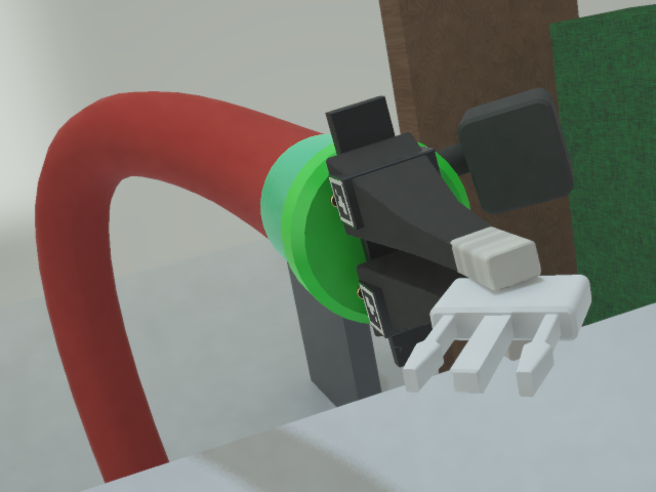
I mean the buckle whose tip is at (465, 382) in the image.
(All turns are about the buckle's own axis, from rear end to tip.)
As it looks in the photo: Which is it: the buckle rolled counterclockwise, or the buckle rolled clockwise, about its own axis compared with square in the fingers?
Clockwise
